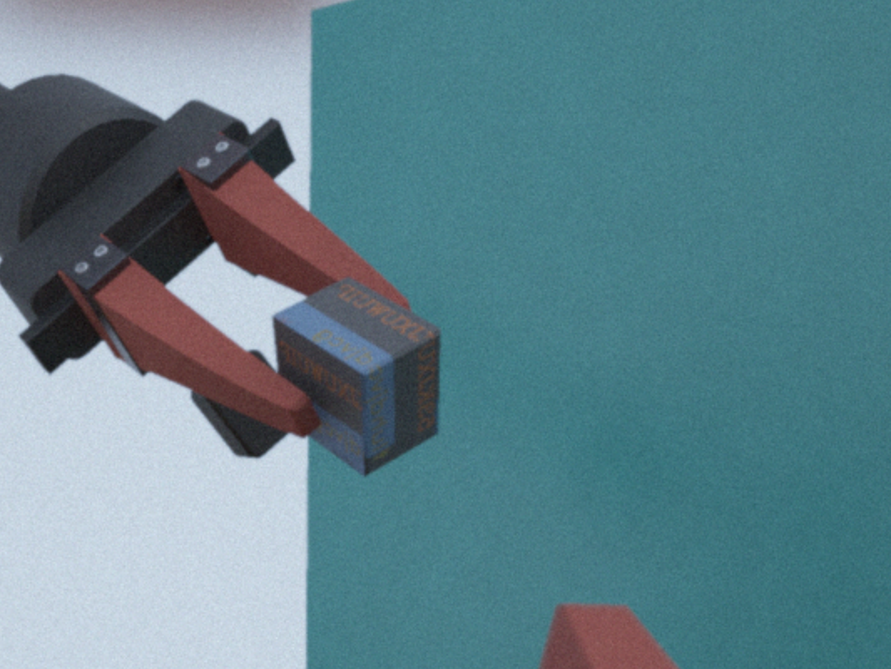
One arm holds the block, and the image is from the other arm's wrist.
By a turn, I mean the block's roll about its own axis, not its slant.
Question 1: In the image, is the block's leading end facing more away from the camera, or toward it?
Toward
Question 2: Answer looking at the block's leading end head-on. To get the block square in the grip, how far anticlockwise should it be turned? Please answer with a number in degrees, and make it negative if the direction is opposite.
18.5
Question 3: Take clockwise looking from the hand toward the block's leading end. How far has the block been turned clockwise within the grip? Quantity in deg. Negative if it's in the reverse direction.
-18.5
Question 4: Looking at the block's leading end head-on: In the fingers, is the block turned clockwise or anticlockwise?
Clockwise
